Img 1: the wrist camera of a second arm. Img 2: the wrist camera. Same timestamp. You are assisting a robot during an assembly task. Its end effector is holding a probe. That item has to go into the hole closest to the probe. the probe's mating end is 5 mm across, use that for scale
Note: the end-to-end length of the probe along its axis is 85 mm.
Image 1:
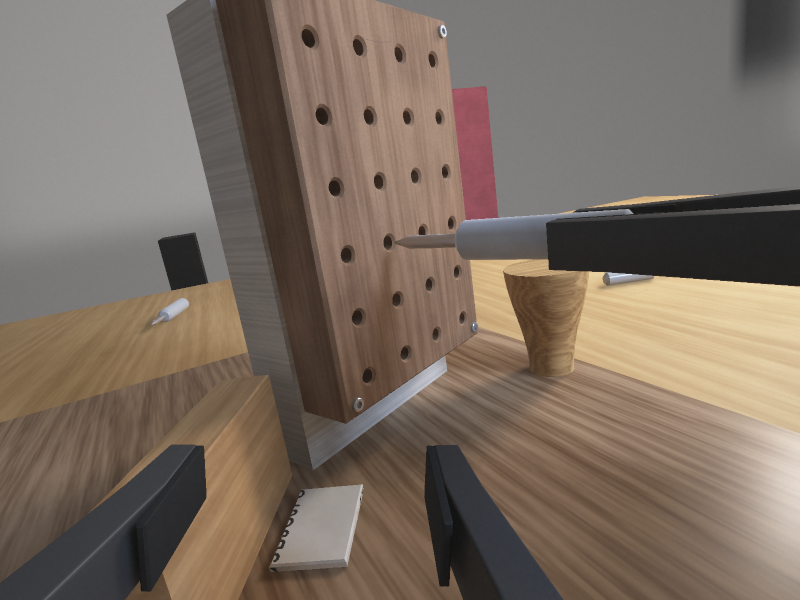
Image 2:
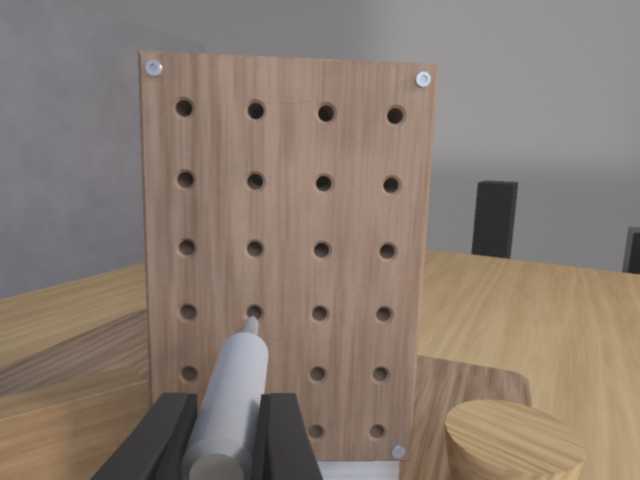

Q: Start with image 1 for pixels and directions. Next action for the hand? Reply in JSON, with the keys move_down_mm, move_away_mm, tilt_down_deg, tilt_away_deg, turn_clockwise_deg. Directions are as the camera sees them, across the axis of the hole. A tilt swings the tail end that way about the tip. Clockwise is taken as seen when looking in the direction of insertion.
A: {"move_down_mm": -0.1, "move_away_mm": 0.1, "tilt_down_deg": 0, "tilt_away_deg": 0, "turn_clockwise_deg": 0}
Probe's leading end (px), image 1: [394, 242]
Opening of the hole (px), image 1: [389, 242]
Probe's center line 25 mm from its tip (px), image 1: [449, 240]
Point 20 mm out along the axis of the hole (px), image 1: [431, 241]
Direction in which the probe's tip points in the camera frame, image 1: [-0.78, -0.05, 0.62]
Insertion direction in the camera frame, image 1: [-0.78, -0.05, 0.62]
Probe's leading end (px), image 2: [253, 316]
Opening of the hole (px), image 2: [253, 313]
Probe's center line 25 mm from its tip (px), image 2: [246, 345]
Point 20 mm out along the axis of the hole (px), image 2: [249, 334]
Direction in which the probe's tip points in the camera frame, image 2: [-0.06, -0.19, 0.98]
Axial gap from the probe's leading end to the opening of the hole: 2.8 mm
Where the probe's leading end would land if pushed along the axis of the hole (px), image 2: [253, 314]
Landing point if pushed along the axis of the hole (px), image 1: [389, 243]
